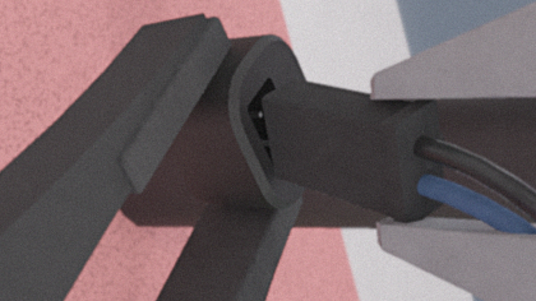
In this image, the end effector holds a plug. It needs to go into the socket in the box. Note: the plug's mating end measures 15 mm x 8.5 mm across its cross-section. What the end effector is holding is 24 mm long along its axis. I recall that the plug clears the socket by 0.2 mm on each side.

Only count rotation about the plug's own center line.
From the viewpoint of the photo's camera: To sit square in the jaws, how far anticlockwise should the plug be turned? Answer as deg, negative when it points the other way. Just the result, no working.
-21
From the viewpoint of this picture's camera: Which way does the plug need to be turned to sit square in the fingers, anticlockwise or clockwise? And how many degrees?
21° clockwise
